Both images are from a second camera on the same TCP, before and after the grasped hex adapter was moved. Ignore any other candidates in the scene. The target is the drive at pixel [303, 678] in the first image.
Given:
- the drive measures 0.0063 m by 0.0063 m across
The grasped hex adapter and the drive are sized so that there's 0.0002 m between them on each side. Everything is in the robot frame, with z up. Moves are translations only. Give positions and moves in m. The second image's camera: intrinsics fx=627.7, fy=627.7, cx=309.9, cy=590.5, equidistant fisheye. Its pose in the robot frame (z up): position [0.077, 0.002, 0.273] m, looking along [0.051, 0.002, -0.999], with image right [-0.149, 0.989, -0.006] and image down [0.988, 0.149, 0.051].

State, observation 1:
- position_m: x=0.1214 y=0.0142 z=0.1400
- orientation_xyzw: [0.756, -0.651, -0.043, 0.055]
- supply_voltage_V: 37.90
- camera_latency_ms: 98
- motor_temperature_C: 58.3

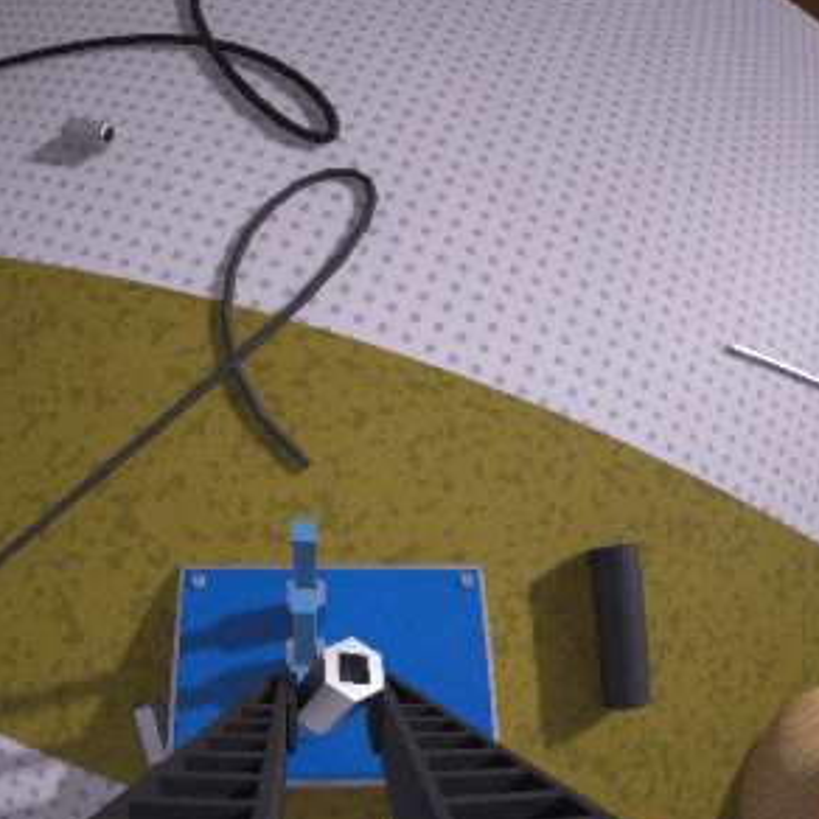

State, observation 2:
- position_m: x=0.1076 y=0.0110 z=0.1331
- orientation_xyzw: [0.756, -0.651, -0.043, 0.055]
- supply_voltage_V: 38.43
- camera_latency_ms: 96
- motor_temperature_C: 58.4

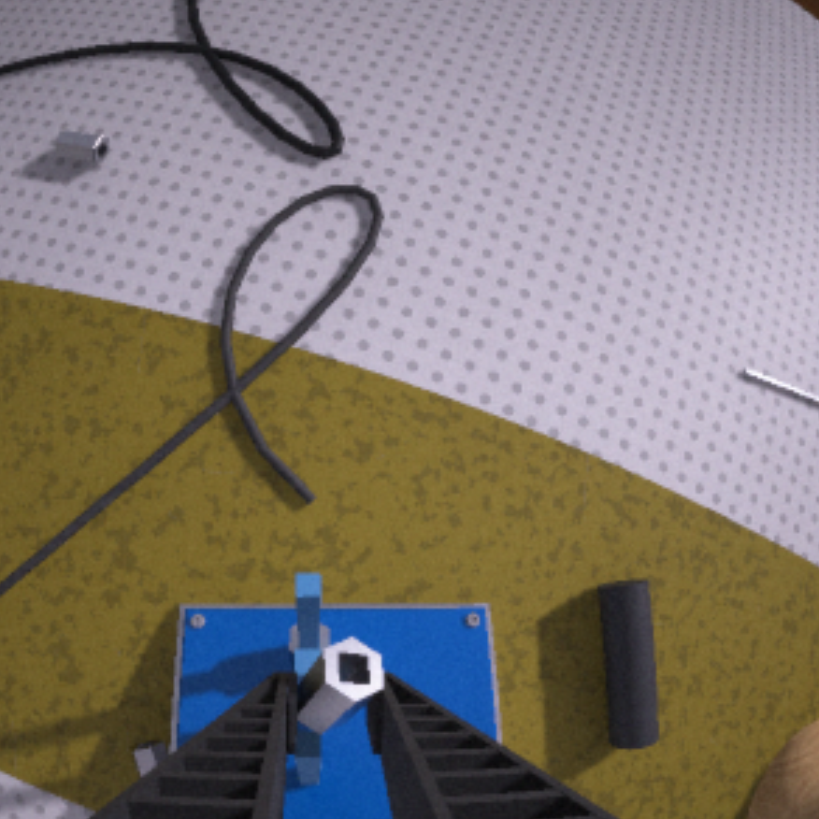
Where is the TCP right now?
x=0.1076 y=0.0110 z=0.1331

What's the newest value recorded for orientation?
[0.756, -0.651, -0.043, 0.055]

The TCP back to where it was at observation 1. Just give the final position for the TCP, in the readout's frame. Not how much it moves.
x=0.1214 y=0.0142 z=0.1400
